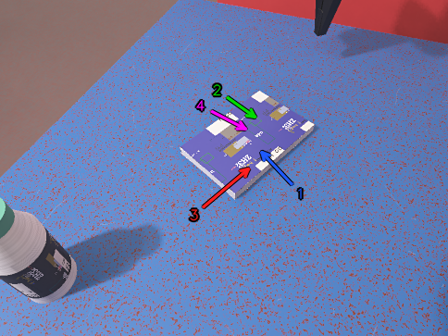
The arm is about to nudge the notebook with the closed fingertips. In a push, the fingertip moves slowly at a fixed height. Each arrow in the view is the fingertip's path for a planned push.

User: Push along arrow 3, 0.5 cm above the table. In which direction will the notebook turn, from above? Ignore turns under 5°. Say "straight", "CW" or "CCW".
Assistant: CCW
